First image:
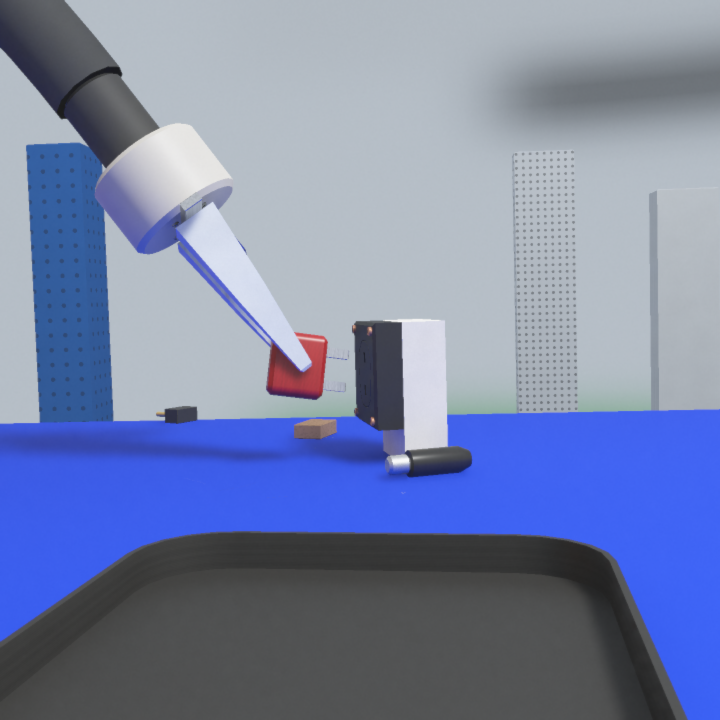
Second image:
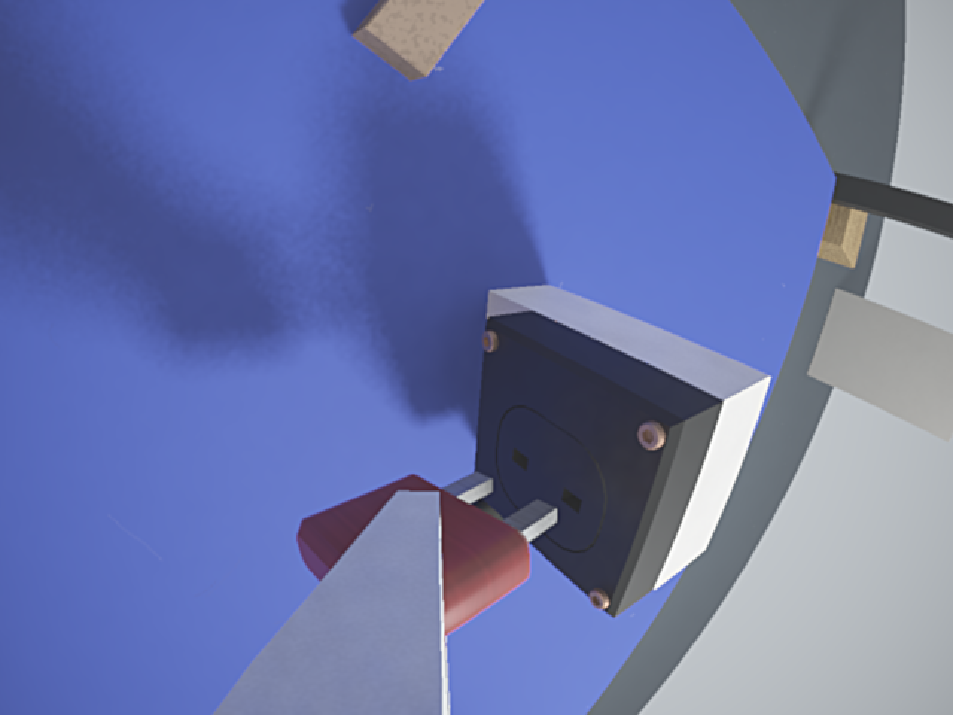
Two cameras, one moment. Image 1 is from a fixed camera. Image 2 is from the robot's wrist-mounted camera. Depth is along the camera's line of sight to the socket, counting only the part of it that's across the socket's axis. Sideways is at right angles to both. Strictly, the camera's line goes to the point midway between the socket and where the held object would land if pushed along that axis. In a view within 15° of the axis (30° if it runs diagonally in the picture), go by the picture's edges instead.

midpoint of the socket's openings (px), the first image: (364, 373)
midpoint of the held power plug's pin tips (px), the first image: (346, 371)
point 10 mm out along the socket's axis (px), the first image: (350, 374)
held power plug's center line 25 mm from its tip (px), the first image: (310, 366)
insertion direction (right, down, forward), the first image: [0.98, -0.04, 0.20]
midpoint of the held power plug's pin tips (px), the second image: (514, 494)
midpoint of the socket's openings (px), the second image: (544, 479)
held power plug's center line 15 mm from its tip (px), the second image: (472, 519)
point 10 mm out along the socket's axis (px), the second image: (516, 490)
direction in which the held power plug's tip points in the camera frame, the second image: [0.73, -0.22, 0.65]
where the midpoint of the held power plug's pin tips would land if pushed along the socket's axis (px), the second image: (550, 480)
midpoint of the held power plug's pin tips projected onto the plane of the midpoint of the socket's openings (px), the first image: (364, 370)
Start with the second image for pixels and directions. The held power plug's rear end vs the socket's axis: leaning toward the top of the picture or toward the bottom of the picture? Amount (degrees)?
6.7° down
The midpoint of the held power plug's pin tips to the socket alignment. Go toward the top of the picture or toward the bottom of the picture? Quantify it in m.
0.0009 m up
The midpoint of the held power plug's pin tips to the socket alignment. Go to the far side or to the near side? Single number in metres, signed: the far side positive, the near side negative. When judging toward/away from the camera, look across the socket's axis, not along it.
0.0021
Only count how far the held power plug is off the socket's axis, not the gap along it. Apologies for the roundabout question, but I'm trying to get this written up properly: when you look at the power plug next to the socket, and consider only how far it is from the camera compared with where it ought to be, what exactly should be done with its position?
Move it farther from the camera
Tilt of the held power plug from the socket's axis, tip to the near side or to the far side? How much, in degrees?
6.5° to the far side
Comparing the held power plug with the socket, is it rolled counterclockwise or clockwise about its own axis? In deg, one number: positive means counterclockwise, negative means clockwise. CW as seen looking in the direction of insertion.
9.6
